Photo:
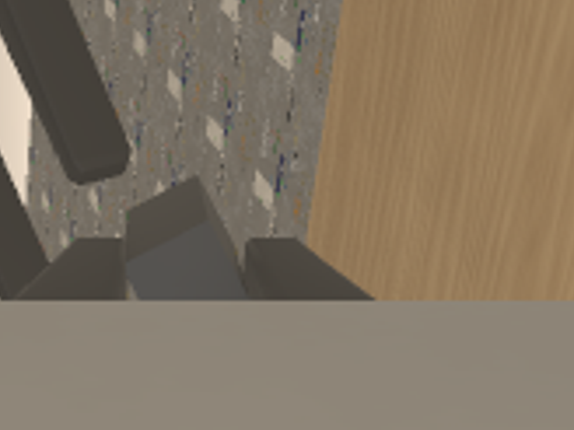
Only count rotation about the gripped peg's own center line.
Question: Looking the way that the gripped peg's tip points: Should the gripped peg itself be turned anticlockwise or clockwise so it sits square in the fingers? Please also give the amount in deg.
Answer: Clockwise, 28°

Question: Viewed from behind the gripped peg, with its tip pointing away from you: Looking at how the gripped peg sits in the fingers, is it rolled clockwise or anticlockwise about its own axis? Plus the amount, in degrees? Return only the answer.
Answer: Anticlockwise, 28°

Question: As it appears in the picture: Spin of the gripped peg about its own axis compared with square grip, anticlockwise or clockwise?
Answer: Anticlockwise
